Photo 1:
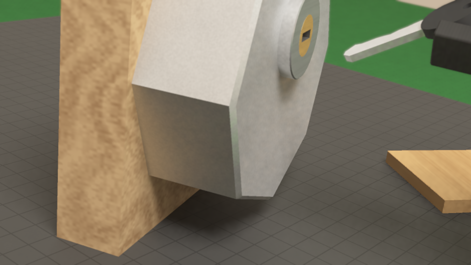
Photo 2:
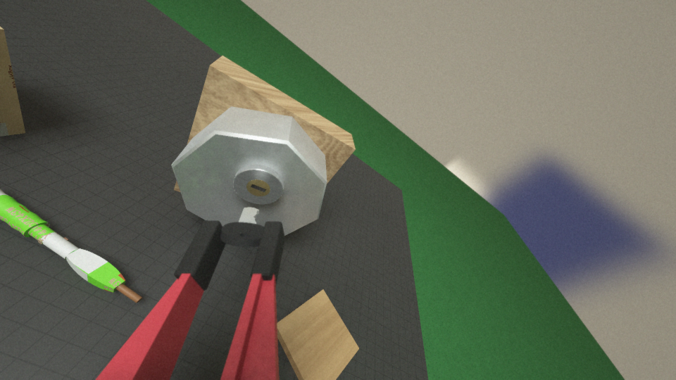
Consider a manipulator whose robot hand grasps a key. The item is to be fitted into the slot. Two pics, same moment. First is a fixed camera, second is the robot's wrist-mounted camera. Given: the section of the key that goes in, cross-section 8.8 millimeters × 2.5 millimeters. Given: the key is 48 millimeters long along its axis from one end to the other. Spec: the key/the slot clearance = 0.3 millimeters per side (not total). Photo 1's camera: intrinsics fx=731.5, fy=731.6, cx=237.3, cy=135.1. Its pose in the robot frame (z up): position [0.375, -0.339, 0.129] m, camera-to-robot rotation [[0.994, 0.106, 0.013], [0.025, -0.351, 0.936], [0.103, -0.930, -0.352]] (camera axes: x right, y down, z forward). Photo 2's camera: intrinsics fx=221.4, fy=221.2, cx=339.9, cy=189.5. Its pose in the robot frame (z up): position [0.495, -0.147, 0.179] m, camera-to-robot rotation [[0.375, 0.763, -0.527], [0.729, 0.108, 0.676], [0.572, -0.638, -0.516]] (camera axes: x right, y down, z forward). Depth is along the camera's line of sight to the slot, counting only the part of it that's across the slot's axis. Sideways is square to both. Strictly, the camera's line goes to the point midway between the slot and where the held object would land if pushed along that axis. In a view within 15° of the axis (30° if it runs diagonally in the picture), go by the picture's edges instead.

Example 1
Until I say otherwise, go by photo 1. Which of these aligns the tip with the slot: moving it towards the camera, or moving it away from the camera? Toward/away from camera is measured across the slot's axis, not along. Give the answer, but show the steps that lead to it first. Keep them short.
Photo 1: tip at [346, 56], slot at [306, 35]
Photo 2: tip at [251, 209], slot at [258, 188]
Let g be the gap along the axis, d the offset away from photo 1's camera, and s the offset downward in photo 1
s ≈ 4.3 mm
In photo 1 it looks 14.8 mm out along the axis: 0.96 g + 0.27 d = 14.8
In photo 2 it looks -0.5 mm across the axis (right is positive): 0.91 d - 0.41 s = -0.5
Solving: g = 15.0 mm, d = 1.4 mm
So: towards

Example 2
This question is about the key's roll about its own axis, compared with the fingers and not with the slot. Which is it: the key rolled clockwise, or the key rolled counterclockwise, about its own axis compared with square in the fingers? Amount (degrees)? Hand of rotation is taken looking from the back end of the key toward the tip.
clockwise, 12 degrees

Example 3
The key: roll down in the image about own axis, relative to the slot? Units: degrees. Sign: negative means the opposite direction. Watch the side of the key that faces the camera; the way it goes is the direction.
+15

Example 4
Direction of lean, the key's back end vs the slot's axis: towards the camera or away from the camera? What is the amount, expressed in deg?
towards, 14 degrees

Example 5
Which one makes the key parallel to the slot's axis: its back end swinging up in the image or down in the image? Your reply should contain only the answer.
down
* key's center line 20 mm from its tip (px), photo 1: [399, 36]
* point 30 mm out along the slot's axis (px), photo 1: [391, 51]
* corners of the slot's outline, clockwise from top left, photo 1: [302, 33], [310, 28], [309, 37], [301, 42]
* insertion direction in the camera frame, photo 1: [-0.92, -0.22, 0.32]
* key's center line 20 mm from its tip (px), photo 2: [248, 220]
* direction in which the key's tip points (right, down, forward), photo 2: [-0.30, -0.21, 0.93]
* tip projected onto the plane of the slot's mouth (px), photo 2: [256, 192]
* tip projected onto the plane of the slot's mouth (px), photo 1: [304, 48]

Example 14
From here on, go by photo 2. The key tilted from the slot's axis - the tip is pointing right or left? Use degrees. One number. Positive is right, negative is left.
0

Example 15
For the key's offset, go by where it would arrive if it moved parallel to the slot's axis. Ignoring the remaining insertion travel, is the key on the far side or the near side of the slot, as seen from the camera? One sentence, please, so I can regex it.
It is on the far side.
